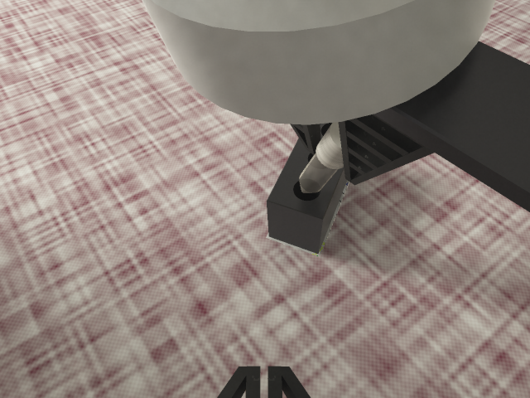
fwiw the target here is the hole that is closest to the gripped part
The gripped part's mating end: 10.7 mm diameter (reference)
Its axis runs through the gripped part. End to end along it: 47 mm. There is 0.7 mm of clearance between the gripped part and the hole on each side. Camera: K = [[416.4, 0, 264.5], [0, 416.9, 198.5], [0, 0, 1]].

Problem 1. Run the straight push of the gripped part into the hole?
No. Tilt the gripped part's back end 17 deg left and 10 deg to the far side, pivoting on its tip. Shift the gripped part 1.2 mm right and 1.1 mm to the far side. Then slide it straight in.
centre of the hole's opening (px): (306, 189)
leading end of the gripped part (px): (304, 190)
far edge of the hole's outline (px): (307, 178)
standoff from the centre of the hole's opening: 0.6 mm
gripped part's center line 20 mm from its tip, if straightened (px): (306, 161)
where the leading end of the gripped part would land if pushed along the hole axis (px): (304, 191)
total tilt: 19 deg
